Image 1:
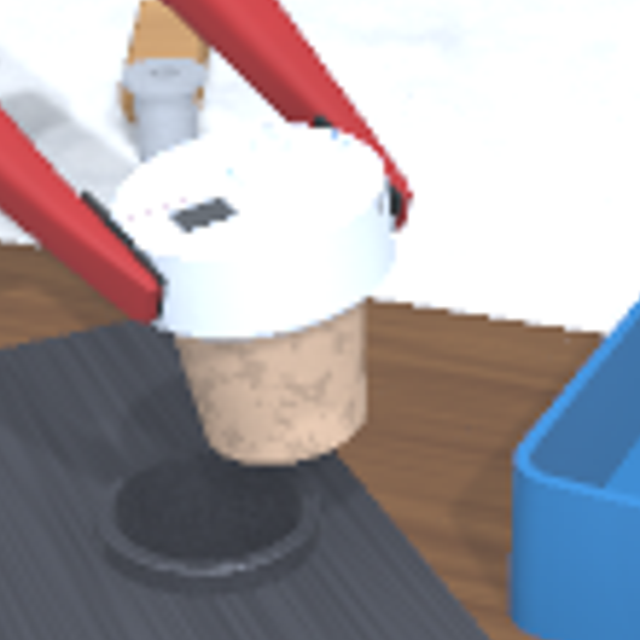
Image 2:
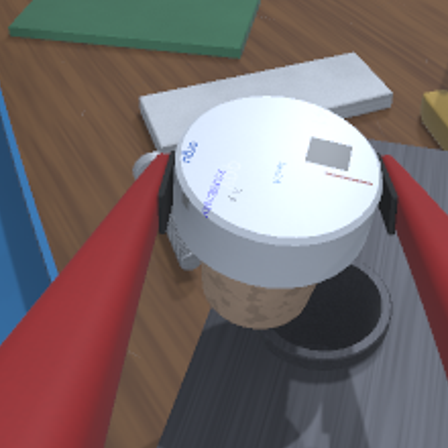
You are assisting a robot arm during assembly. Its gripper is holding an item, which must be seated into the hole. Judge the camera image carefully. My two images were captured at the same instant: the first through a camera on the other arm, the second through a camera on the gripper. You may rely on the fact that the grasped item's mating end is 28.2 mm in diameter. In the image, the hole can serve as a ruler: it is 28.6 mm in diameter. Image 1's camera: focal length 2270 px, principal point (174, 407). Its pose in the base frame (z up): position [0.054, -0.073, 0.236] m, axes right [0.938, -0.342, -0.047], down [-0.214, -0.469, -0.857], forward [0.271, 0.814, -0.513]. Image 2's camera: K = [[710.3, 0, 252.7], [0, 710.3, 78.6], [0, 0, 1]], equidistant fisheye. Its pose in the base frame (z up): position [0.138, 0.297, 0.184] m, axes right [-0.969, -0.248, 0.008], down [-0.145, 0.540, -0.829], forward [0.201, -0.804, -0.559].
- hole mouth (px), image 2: (322, 301)
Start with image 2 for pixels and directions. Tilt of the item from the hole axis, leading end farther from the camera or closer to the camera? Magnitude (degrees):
farther, 3°
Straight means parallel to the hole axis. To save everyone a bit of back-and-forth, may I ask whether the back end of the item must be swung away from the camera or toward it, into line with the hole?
Away
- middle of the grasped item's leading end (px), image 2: (256, 283)
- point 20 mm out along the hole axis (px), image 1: (202, 389)
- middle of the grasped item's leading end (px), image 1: (285, 418)
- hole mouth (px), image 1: (208, 505)
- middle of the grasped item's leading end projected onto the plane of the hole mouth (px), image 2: (255, 306)
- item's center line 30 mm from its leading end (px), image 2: (274, 194)
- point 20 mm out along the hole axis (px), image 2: (329, 244)
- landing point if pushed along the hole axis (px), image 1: (286, 466)
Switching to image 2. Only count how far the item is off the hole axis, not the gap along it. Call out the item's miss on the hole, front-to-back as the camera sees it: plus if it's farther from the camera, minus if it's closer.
-2.8 mm
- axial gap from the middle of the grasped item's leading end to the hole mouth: 8.6 mm
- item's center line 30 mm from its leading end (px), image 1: (255, 242)
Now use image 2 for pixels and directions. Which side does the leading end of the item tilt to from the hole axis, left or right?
left
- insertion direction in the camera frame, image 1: [0.05, 0.86, 0.51]
